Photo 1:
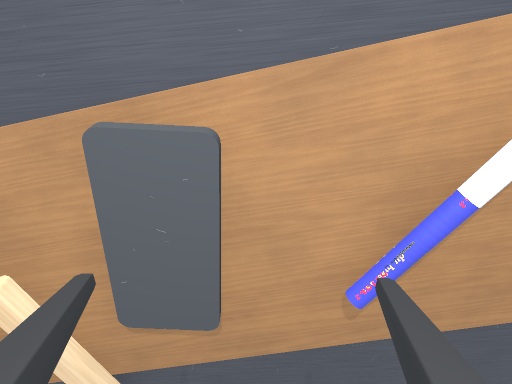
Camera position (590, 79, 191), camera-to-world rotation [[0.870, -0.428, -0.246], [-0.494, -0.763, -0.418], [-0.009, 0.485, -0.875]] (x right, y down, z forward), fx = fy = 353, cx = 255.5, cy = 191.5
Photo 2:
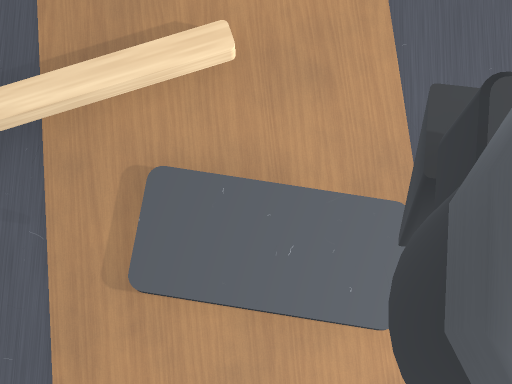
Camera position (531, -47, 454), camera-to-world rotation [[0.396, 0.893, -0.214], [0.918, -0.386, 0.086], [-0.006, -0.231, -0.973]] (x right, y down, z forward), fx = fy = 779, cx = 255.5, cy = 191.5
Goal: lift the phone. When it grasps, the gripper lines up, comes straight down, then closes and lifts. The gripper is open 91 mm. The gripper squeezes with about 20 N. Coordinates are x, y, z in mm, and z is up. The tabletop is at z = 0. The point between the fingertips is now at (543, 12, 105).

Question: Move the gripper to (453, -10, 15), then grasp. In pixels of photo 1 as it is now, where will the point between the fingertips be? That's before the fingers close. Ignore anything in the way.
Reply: (140, 256)

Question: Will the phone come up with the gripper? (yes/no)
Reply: no

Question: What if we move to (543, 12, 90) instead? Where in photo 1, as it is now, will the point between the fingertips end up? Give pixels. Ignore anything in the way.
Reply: (237, 251)

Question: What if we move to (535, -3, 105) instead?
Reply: (237, 319)

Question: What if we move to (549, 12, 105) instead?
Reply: (249, 275)

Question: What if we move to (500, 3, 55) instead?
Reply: (175, 253)

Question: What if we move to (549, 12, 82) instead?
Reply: (252, 231)
